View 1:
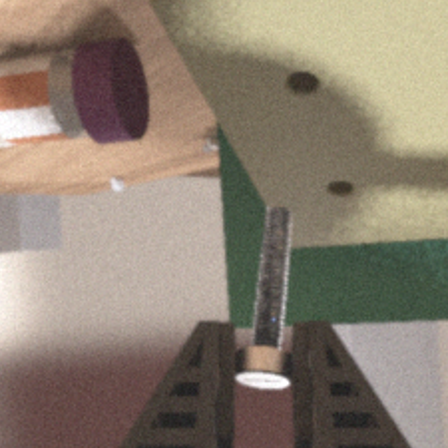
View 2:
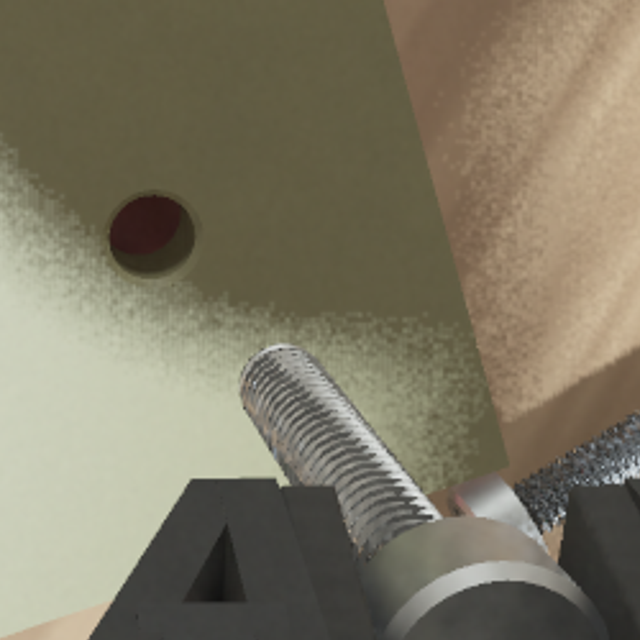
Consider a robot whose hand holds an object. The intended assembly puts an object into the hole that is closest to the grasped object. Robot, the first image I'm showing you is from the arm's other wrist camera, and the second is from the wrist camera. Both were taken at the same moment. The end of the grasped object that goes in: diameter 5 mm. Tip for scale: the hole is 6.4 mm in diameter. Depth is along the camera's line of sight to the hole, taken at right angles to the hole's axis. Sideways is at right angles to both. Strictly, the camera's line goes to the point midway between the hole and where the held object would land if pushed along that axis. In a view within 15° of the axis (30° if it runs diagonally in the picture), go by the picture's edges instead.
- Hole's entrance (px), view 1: [302, 84]
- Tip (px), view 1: [279, 211]
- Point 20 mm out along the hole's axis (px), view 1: [296, 169]
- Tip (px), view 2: [280, 384]
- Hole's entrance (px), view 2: [153, 239]
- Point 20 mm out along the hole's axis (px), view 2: [203, 330]
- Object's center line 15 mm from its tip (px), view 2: [362, 499]
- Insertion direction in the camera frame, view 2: [-0.09, -0.16, 0.98]
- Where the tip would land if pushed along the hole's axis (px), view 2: [188, 238]
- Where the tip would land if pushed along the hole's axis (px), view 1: [289, 83]
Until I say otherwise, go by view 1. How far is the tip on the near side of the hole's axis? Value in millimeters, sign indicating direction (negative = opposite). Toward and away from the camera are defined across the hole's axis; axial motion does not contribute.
0.0
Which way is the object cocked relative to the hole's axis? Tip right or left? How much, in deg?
1° right
